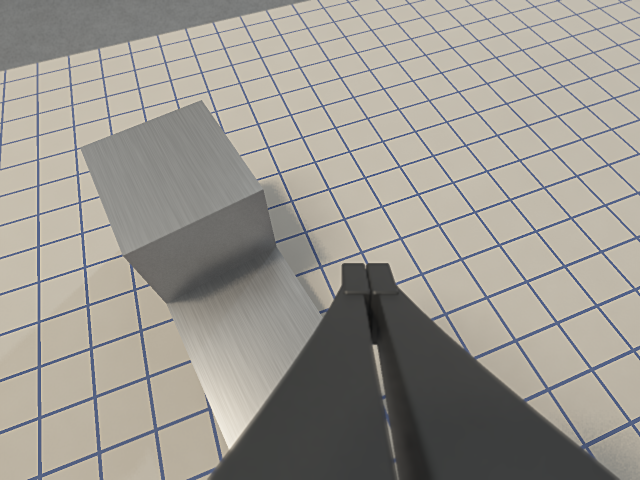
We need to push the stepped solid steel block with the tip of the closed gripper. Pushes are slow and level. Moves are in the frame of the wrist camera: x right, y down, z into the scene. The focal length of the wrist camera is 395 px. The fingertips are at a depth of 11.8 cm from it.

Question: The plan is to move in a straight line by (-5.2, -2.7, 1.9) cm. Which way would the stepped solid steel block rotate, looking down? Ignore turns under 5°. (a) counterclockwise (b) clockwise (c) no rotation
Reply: a
